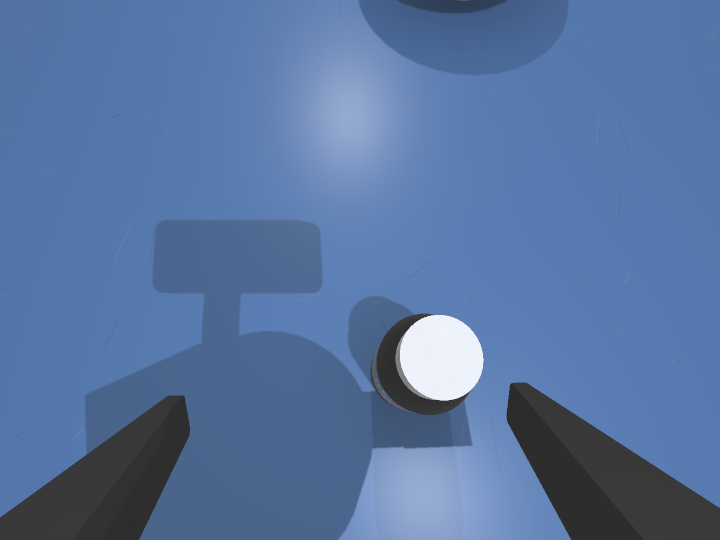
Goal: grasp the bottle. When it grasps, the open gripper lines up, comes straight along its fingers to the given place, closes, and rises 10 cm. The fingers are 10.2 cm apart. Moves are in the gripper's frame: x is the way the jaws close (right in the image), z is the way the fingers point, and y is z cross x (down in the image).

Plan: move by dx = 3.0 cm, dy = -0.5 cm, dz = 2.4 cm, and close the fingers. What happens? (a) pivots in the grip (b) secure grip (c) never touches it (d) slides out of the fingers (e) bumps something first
b
